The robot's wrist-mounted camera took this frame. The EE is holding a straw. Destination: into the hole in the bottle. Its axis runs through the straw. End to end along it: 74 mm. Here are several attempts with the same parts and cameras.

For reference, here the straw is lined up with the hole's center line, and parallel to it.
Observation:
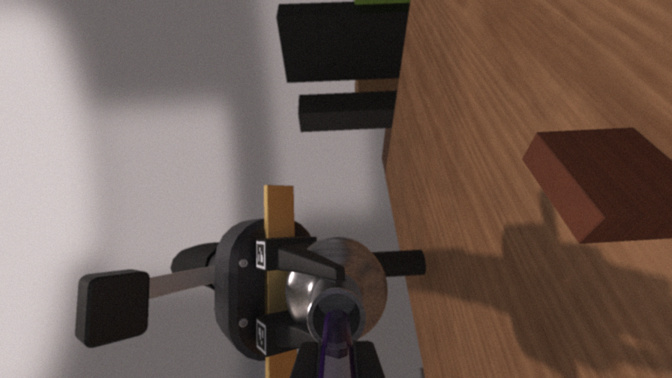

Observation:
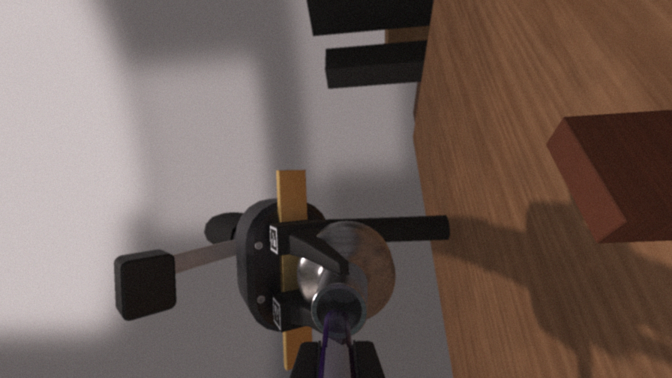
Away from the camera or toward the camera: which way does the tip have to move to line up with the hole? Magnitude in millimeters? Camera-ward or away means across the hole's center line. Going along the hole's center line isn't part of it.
away, 0.6 mm

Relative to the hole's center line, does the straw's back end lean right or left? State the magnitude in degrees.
right, 4.0°

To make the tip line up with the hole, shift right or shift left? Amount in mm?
right, 0.1 mm
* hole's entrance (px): (339, 311)

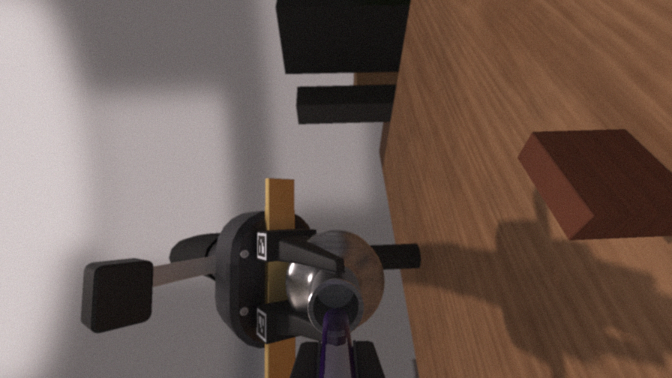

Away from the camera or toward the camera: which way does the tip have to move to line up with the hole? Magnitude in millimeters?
toward, 1.7 mm

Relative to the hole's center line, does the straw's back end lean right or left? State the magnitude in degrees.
0.0°

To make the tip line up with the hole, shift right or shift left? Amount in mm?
right, 0.3 mm
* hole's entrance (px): (336, 307)

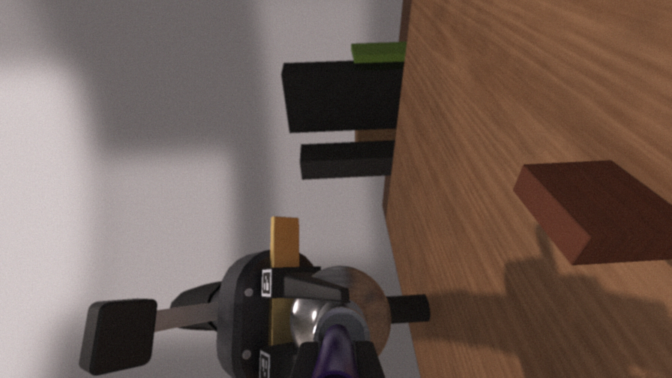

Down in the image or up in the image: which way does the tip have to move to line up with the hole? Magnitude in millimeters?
down, 2.2 mm

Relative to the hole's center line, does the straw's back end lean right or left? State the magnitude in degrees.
left, 0.7°

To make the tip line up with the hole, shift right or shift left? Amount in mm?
right, 1.9 mm
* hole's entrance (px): (341, 338)

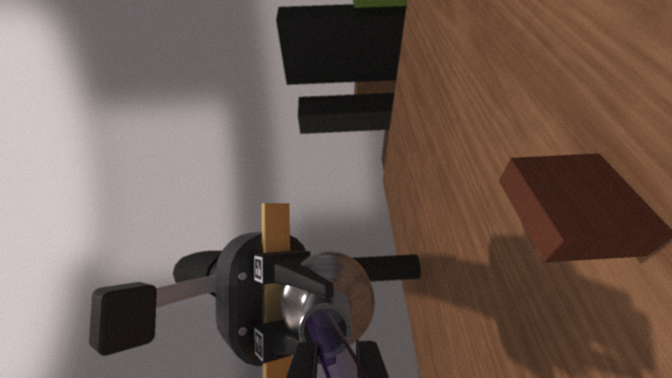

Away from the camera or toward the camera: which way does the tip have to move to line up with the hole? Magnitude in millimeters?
away, 10.9 mm

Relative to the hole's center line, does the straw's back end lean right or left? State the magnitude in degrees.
right, 12.4°

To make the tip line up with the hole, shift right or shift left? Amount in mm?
right, 2.4 mm
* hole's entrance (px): (325, 330)

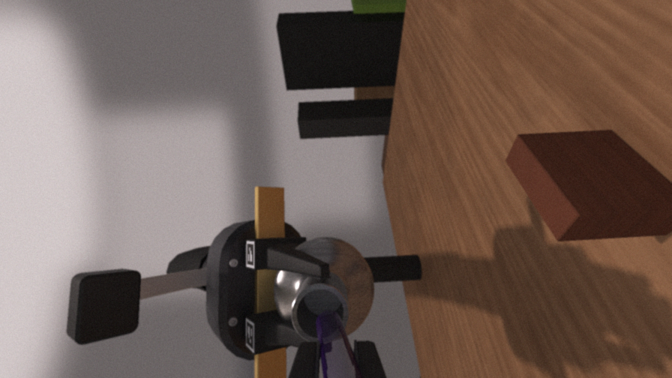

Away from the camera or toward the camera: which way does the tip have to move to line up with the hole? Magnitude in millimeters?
toward, 0.9 mm

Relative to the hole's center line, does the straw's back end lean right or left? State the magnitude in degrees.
right, 6.5°

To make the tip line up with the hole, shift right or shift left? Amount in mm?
left, 3.9 mm
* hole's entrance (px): (320, 313)

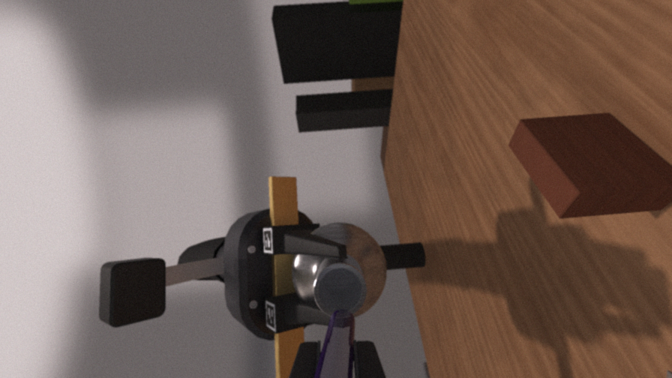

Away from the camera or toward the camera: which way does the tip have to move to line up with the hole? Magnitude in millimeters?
toward, 7.9 mm

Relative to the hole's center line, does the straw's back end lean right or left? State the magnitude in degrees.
left, 4.5°

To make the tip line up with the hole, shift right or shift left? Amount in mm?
left, 0.1 mm
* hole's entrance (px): (340, 290)

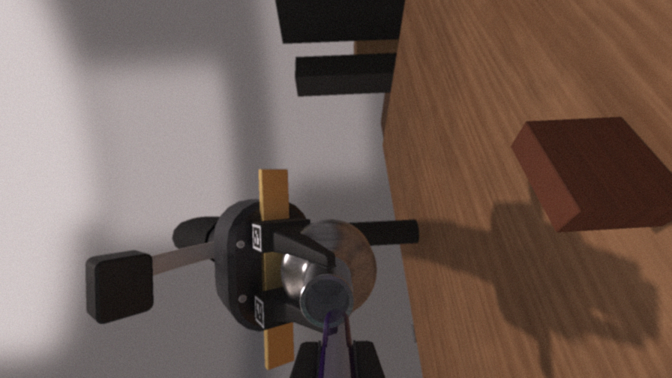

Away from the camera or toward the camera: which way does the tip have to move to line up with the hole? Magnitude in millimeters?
toward, 1.8 mm

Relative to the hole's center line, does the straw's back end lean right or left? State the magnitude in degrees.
left, 0.4°

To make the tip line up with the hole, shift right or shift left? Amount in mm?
left, 4.2 mm
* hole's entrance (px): (327, 301)
